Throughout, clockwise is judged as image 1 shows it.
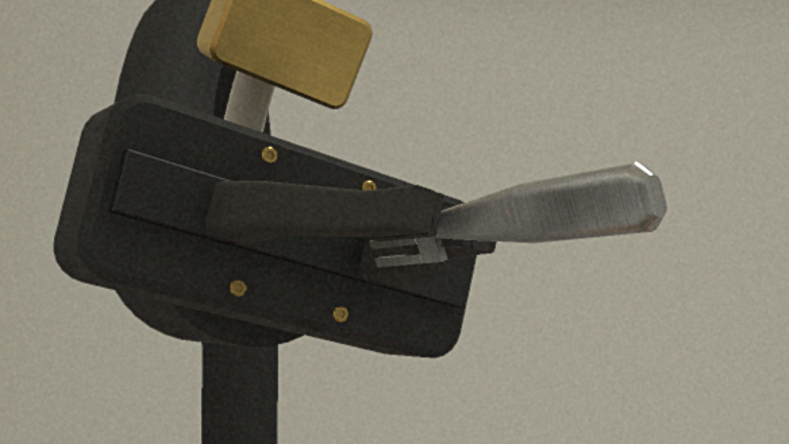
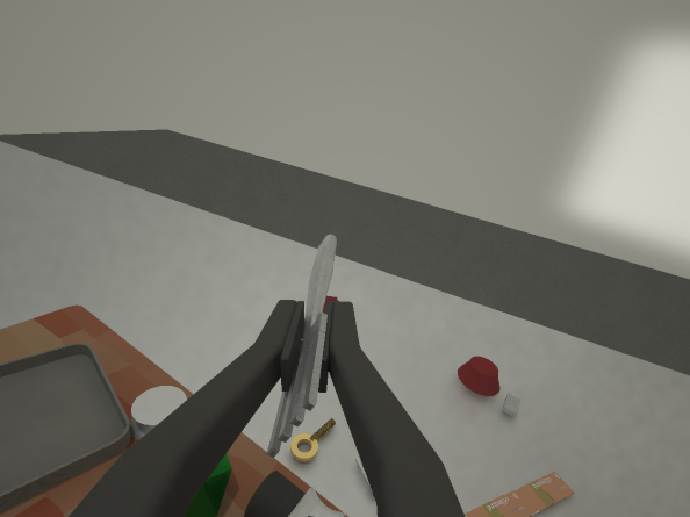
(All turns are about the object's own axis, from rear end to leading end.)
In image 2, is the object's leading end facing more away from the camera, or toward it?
Away
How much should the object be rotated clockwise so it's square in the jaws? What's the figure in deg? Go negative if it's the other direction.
32
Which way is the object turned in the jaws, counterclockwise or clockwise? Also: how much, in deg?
Counterclockwise, 32°
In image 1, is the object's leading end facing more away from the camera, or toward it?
Toward
